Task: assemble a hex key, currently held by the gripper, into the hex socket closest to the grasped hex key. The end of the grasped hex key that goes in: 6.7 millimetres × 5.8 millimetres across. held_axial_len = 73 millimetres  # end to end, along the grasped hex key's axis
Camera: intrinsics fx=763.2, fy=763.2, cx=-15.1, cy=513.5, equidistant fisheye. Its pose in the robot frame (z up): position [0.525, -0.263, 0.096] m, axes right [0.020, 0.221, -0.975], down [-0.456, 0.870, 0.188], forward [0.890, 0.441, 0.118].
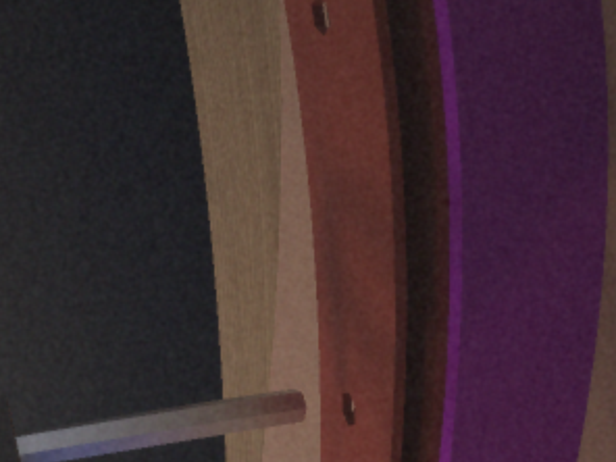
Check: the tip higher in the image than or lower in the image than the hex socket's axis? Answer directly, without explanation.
higher

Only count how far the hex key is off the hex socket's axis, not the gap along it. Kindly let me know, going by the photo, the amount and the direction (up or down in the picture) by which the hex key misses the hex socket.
Up, 2.4 mm

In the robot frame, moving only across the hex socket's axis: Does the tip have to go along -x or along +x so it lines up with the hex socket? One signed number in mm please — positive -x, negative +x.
4.1

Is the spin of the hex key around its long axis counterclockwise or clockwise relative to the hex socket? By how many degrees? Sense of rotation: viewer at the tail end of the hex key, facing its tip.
Can't tell exactly from this view: probably between 33° clockwise and 5° clockwise. A closer look or another angle would help.

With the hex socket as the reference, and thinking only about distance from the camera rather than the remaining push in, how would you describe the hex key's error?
Further from the camera than the target

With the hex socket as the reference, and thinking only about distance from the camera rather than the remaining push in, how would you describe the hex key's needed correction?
Closer to the camera

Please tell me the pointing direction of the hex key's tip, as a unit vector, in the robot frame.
[0.05, 0.05, -1.00]

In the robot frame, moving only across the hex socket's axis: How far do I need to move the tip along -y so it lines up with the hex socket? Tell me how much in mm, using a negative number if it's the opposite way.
-0.8

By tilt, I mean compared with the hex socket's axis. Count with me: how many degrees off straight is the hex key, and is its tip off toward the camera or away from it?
3 degrees, away from the camera.

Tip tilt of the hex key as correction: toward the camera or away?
As correction, the tip should be tilted 3° toward the camera.

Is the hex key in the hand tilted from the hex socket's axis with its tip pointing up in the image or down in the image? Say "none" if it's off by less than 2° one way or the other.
none

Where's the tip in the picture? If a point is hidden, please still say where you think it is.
[300, 404]

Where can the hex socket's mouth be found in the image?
[348, 408]

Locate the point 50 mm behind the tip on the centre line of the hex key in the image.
[43, 446]

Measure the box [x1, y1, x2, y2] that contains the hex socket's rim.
[342, 392, 355, 425]

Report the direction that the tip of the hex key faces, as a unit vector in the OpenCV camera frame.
[0.98, -0.17, -0.06]

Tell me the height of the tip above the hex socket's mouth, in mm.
8.3 mm

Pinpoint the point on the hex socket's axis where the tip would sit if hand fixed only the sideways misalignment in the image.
[308, 416]

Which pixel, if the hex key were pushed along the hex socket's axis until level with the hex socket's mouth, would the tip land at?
[339, 397]
